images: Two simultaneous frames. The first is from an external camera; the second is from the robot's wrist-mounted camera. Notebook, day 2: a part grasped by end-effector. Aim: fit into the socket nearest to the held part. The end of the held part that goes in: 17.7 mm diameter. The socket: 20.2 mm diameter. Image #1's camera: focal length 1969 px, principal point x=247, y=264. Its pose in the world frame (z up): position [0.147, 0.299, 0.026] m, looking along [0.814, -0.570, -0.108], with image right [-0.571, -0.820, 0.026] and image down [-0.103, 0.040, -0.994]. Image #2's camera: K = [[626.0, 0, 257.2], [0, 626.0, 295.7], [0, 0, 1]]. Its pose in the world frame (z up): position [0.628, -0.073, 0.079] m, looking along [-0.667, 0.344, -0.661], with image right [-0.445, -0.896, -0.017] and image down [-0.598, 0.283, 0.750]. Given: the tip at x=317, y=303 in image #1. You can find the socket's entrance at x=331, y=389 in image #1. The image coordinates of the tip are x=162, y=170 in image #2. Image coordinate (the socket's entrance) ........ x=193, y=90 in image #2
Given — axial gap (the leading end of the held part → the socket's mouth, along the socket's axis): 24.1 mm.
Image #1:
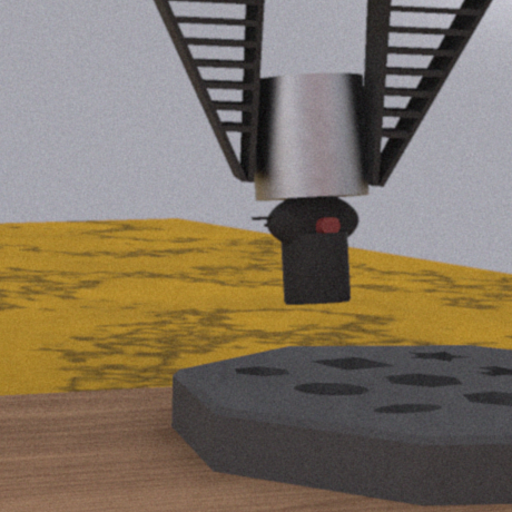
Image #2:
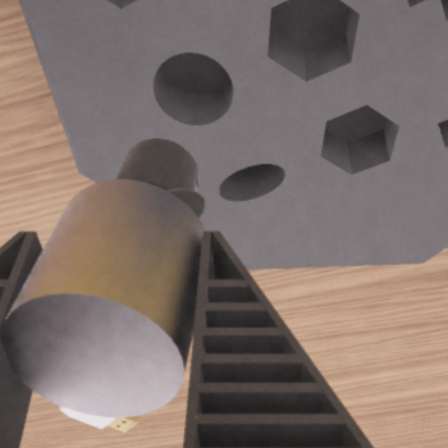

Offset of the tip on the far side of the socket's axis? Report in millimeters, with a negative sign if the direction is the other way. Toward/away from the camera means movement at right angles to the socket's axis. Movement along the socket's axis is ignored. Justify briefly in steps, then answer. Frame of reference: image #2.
Image #2: tip at x=162, y=170, socket at x=193, y=90
Image #1: tip at x=317, y=303, socket at x=331, y=389
Let g be the gap along the axis, d the offset away from image #2's camera, and s the offset to the right in image #2
s ≈ -4.0 mm
In image #2 it looks 18.9 mm out along the axis: 0.52 g + 0.86 d + 0.02 s = 18.9
In image #1 it looks 22.5 mm out along the axis: 0.99 g - 0.17 d - 0.01 s = 22.5
Solving: g = 24.0 mm, d = 7.6 mm
Answer: 7.6
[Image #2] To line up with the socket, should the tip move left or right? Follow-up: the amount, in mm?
Right, 4.0 mm
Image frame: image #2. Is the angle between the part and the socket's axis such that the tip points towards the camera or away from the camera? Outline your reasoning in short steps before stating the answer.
Tip at x=162, y=170
50 mm back along its center line: x=107, y=321
If it were straight, that would be at x=129, y=342
The difference has a component of 15.0 px towards the camera
At about 3.39 px/mm, that's 15.0 / 3.39 = 4.4 mm
Its back end leans asin(4.4 / 50) = 5° that way, so its tip points away from the camera
Answer: Away
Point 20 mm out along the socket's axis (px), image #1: x=333, y=315
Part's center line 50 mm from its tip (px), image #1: x=307, y=113
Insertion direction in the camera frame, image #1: [-0.03, 0.99, 0.11]
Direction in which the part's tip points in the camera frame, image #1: [0.05, 1.00, 0.01]
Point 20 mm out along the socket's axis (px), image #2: x=186, y=137
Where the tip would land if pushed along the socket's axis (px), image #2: x=173, y=113
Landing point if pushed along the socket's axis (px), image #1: x=314, y=393
